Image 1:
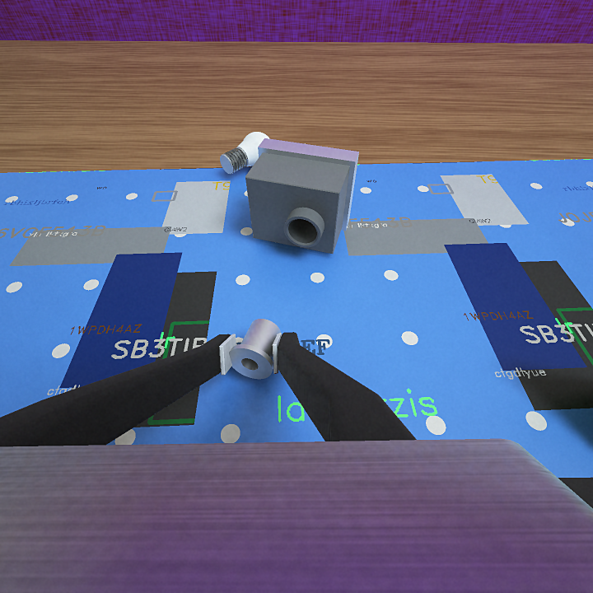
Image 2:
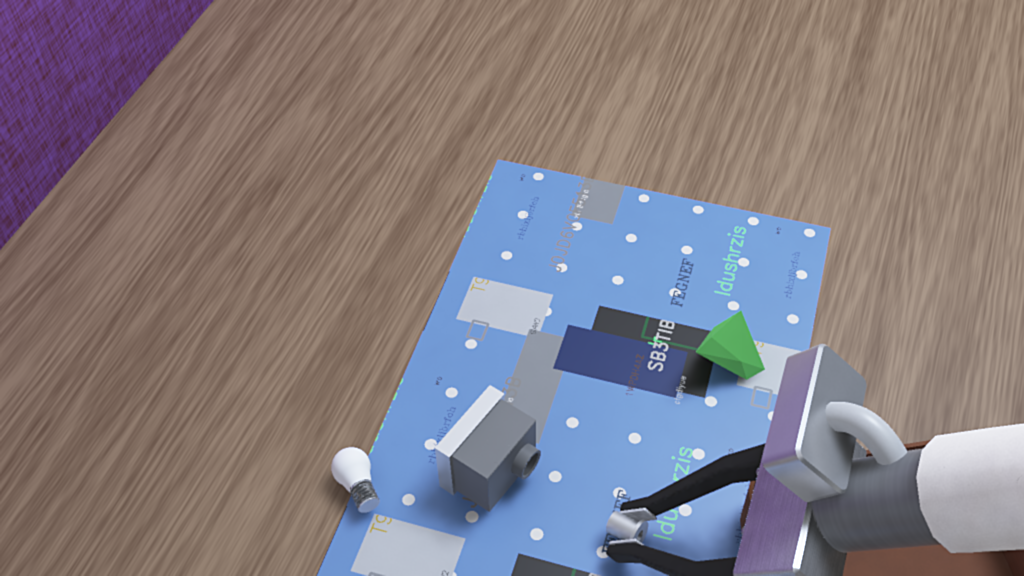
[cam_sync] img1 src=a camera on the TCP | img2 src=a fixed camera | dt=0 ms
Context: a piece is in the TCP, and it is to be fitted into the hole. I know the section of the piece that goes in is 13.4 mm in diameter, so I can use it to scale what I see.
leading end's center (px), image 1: (265, 330)
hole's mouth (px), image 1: (302, 232)
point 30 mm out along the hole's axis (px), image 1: (283, 274)
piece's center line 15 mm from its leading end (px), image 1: (253, 357)
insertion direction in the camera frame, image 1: [0.29, -0.74, 0.61]
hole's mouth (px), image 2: (531, 464)
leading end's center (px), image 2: (612, 521)
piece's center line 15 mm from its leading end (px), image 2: (634, 533)
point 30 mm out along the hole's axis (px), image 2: (574, 491)
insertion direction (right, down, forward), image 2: [-0.81, -0.45, 0.38]
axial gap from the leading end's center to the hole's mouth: 56.1 mm
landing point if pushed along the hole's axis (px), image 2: (531, 471)
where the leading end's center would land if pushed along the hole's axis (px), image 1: (302, 244)

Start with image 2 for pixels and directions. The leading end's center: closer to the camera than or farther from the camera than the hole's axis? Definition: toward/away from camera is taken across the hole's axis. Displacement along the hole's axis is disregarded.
farther

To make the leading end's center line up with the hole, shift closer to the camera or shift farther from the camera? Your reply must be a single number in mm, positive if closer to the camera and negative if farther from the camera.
+7.3

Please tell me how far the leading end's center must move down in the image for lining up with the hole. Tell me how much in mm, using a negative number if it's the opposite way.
-3.1

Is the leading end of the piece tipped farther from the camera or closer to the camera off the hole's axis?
farther
